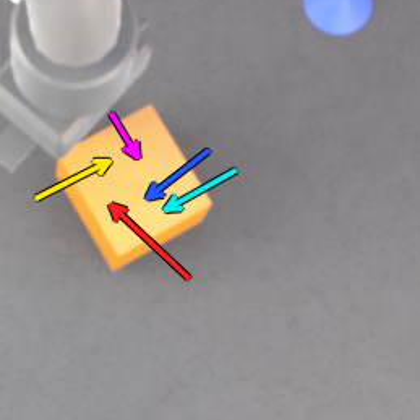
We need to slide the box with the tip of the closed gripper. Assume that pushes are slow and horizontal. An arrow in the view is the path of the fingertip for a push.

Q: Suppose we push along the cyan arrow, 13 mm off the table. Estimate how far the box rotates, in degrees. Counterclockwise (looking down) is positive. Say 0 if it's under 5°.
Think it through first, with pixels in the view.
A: The push goes from [234, 170] to [166, 209].
In the view, it goes mostly left.
The center of mass is at [131, 189]. Projected to the push's height, it's at [129, 194].
The push's line passes below the center of mass.
Pushing left, below the center of mass, turns it clockwise.
Answer: -26
